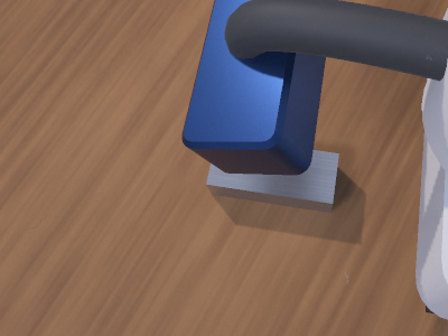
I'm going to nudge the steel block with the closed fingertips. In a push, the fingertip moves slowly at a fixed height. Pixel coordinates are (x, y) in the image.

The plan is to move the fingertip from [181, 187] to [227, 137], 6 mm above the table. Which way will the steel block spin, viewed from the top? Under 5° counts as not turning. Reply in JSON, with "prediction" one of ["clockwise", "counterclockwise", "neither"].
{"prediction": "clockwise"}
